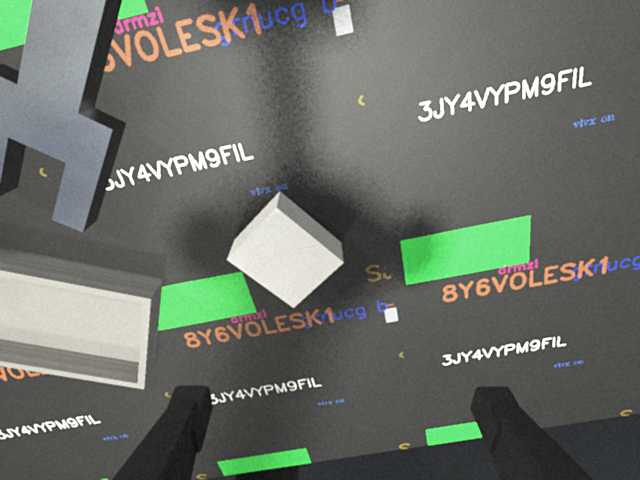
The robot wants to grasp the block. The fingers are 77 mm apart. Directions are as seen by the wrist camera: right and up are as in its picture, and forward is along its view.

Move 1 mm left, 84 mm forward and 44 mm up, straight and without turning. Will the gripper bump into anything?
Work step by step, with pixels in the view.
Path of the gripper's tip: [342, 397] to [330, 245]
Height above the table: 109 mm to 15 mm
After 88 mm, a finger hits the block at [235, 259].
Answer: Yes

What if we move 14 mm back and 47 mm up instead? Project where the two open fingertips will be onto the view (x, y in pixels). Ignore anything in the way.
[196, 236] and [492, 239]
